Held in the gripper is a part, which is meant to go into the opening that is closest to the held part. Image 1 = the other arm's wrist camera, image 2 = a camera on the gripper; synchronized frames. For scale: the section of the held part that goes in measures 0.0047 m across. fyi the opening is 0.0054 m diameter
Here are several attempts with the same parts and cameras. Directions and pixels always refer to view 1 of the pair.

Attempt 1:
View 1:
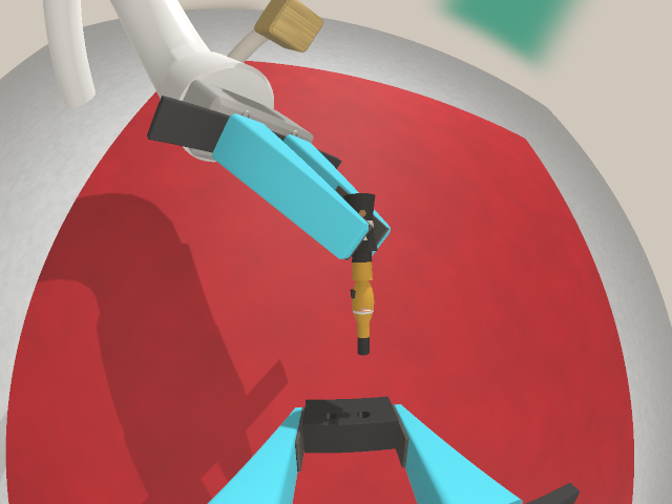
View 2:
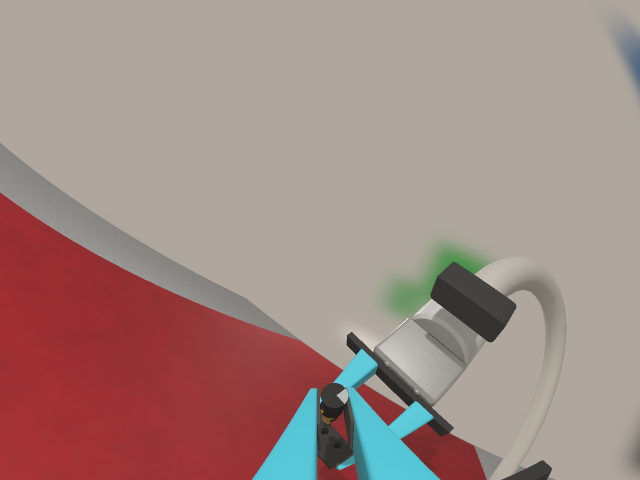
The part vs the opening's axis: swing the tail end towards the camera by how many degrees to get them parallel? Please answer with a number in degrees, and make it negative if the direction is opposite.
-1
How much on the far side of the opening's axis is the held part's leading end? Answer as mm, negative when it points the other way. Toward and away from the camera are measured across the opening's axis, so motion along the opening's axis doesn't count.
-1.0
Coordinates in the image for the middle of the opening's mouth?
(363, 414)

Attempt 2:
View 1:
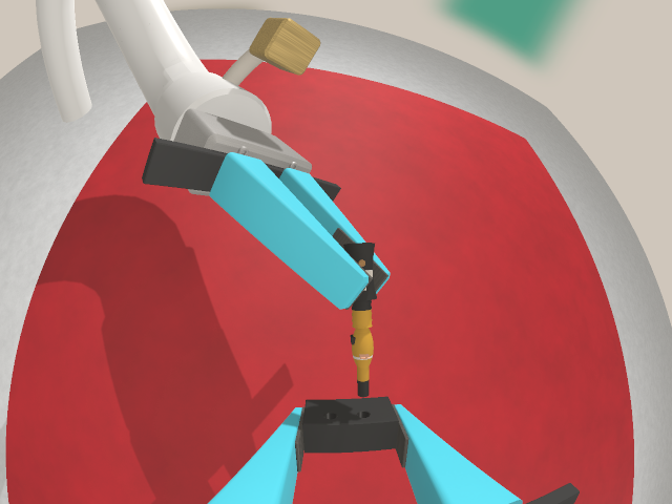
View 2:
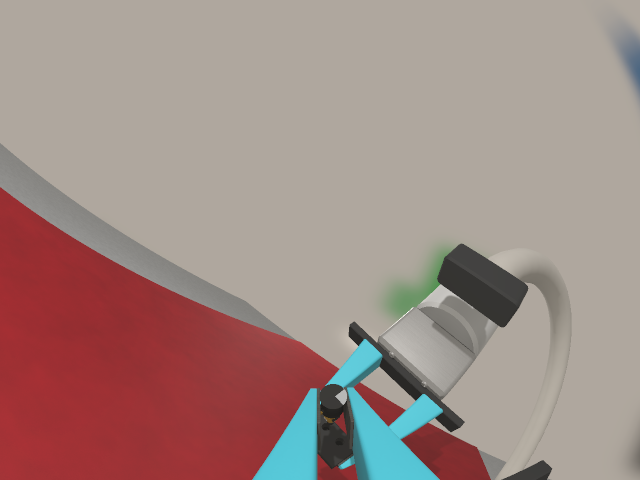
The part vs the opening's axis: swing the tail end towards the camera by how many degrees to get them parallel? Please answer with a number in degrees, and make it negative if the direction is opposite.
2
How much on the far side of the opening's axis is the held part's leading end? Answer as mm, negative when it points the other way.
-2.7
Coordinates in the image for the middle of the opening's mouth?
(363, 414)

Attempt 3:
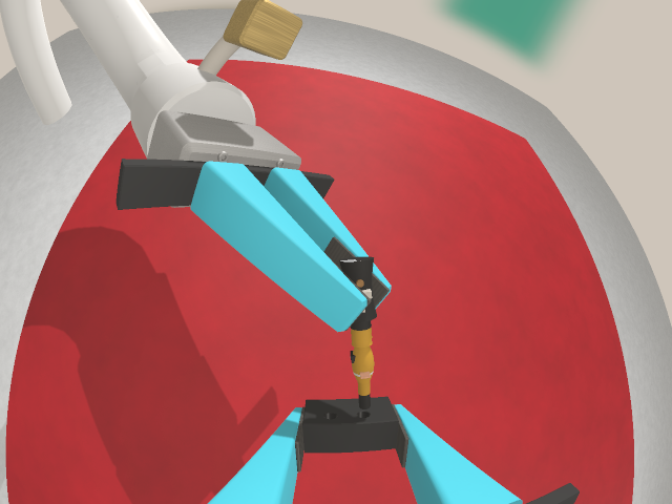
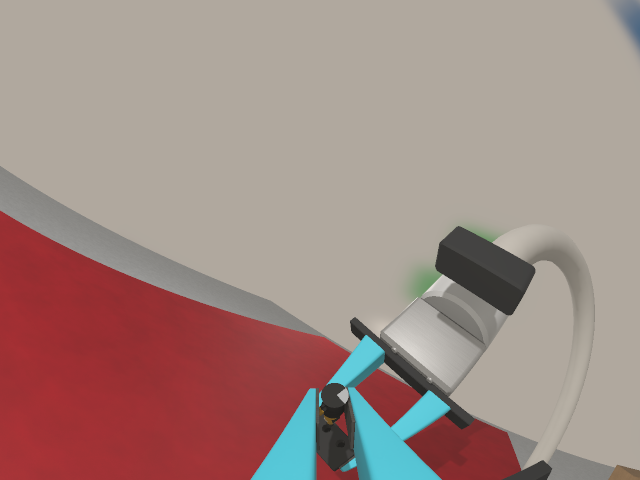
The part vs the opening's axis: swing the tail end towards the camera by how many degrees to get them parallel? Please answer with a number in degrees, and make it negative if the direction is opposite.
-6
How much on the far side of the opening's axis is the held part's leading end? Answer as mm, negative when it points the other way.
-3.7
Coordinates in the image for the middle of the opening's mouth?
(363, 414)

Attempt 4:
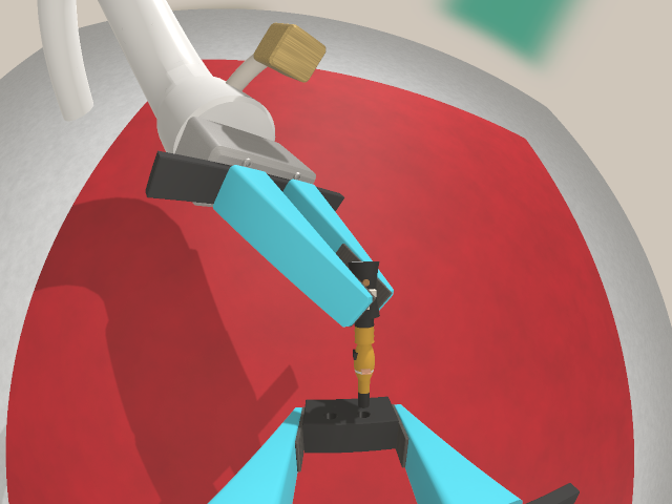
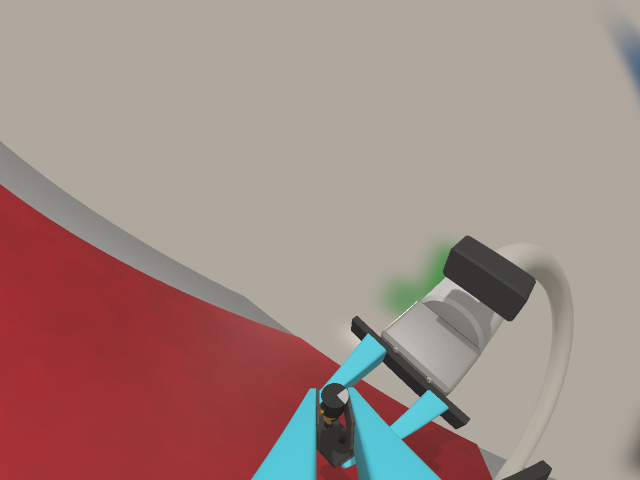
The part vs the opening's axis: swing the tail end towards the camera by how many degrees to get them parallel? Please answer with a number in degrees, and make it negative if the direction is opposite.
0
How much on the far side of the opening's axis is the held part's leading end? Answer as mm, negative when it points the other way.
-0.2
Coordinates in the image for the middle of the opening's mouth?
(363, 414)

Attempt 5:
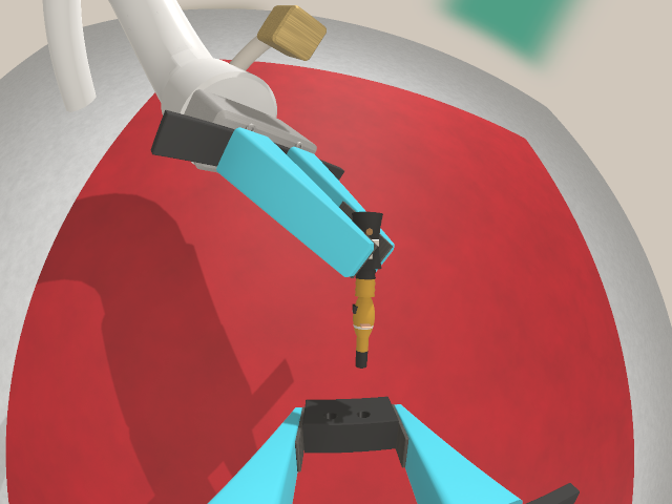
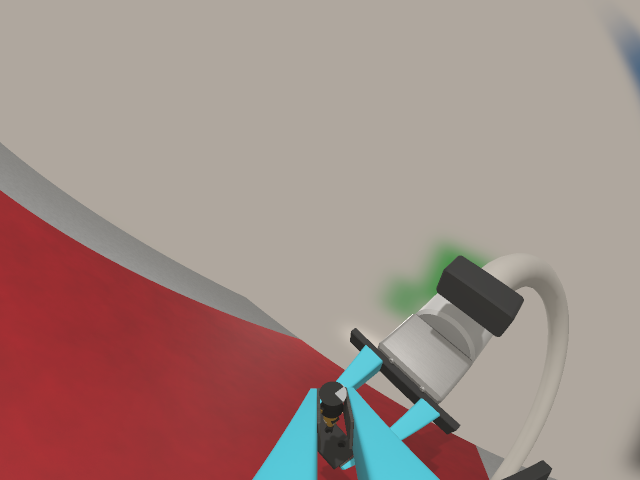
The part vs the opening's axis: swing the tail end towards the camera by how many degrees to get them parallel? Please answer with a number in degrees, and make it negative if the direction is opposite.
-1
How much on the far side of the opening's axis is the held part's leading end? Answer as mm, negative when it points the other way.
0.8
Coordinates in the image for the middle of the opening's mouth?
(363, 414)

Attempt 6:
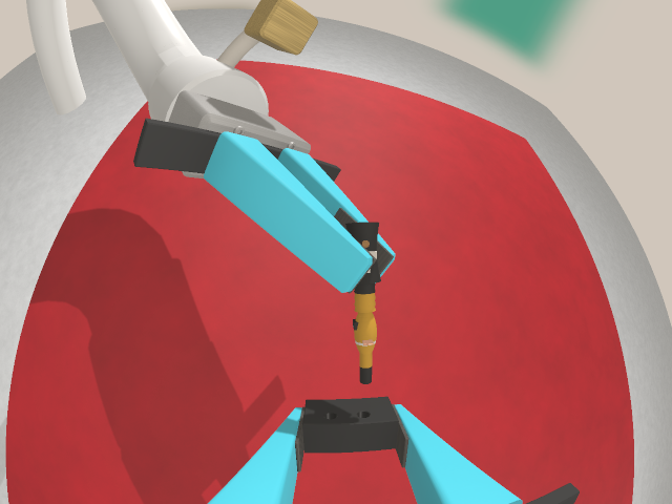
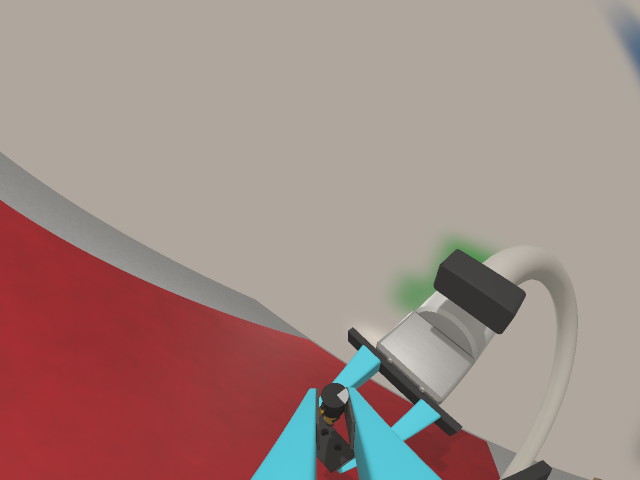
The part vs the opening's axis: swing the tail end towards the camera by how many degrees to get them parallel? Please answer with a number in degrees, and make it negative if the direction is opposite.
-2
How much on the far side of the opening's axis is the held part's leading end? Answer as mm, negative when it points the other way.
-4.8
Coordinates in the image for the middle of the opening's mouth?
(363, 414)
